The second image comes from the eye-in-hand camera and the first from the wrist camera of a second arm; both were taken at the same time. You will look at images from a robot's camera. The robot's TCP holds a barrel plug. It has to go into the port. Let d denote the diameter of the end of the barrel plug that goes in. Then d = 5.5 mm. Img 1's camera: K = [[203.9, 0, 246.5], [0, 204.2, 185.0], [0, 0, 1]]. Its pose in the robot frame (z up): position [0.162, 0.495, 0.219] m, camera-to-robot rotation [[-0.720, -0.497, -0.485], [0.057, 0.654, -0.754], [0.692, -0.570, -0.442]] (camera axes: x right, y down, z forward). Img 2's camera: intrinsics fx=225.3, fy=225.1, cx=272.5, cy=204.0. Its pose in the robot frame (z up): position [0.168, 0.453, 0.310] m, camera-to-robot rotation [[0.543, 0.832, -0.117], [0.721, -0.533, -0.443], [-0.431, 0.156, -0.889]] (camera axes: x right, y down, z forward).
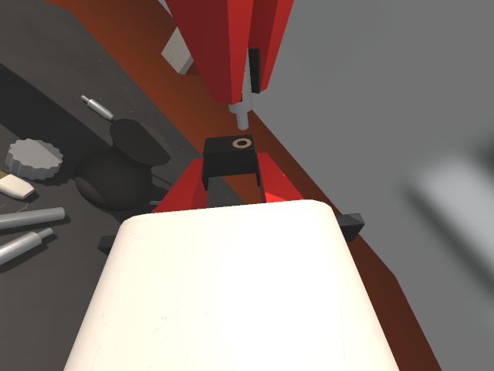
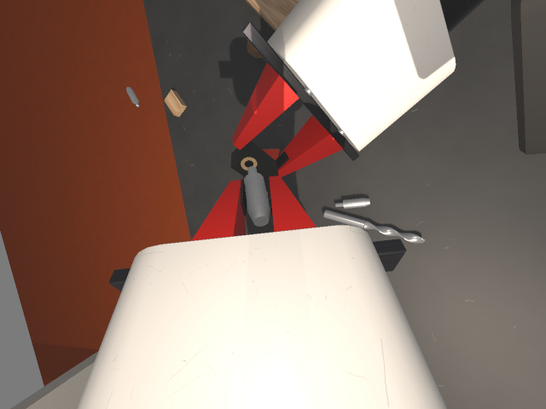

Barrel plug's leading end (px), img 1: [243, 128]
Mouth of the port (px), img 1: [242, 143]
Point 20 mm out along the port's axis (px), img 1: [238, 108]
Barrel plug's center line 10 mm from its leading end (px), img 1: [241, 110]
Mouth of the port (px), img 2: [249, 164]
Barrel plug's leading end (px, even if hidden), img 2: [251, 169]
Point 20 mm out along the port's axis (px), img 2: [250, 183]
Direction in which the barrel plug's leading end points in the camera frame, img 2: [-0.17, -0.71, 0.68]
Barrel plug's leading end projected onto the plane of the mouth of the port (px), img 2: [251, 159]
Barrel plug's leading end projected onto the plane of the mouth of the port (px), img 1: [245, 146]
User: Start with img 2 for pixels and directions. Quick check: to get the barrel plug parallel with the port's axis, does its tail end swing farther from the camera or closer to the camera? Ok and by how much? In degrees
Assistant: 0°
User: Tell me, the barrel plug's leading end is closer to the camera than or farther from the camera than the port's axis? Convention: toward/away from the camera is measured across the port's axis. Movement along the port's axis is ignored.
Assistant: Closer
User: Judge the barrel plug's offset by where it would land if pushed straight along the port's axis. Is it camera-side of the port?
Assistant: Yes.
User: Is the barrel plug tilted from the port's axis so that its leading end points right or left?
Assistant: Left
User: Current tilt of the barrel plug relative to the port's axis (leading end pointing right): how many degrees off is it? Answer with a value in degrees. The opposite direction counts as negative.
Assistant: -3
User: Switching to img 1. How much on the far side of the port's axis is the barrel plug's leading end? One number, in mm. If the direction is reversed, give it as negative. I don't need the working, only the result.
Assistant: -3.9
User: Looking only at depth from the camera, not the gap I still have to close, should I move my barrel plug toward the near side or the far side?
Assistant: Toward the far side.
